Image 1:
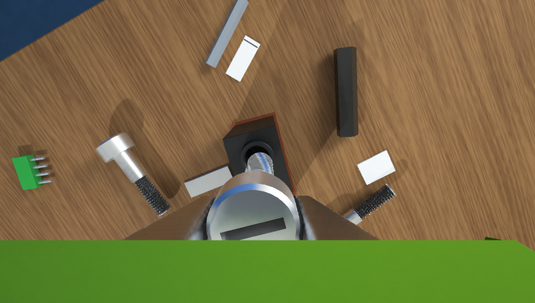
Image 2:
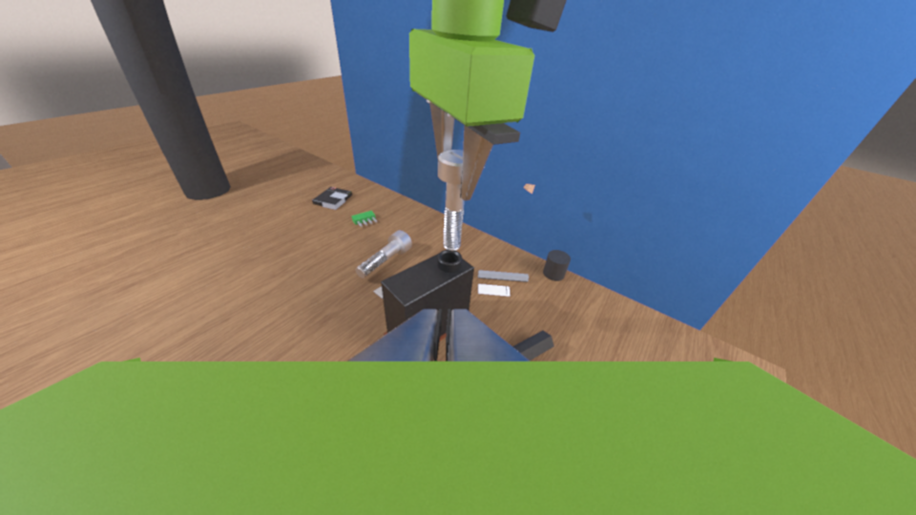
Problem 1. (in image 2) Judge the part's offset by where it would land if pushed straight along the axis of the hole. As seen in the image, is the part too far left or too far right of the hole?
Too far right
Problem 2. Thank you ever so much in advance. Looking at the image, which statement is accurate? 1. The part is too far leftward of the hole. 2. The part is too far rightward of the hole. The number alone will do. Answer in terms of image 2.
2
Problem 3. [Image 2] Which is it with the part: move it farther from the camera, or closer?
Move it farther from the camera, 2.0 mm.
